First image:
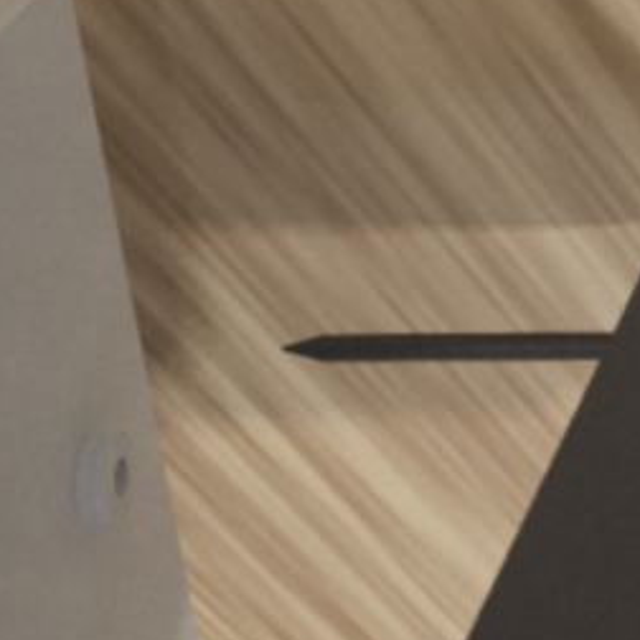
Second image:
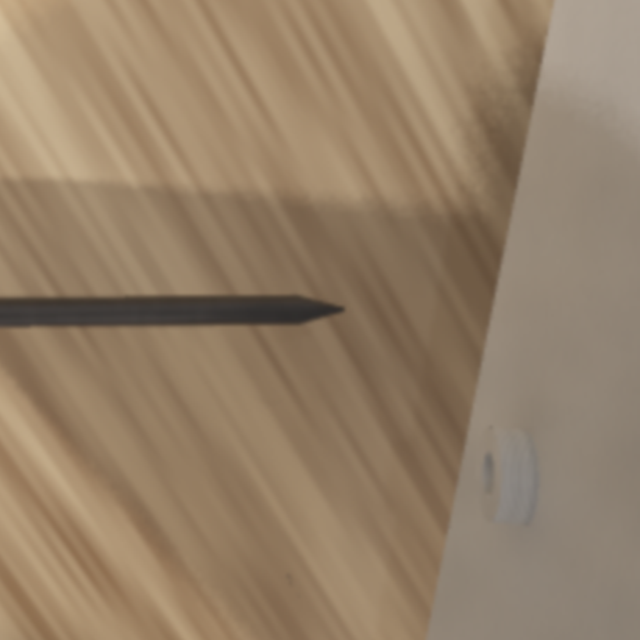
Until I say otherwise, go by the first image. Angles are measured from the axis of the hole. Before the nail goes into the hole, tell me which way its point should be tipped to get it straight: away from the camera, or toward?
Toward
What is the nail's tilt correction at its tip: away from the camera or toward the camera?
The tip needs 5° toward the camera.
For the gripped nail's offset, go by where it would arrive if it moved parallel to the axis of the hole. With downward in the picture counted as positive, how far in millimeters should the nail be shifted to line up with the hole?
+13 mm
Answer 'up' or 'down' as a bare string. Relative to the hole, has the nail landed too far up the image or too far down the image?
up
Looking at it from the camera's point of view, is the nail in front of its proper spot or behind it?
behind
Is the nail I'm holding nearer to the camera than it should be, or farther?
It's farther than it should be.
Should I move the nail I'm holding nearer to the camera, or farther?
I should move it nearer.
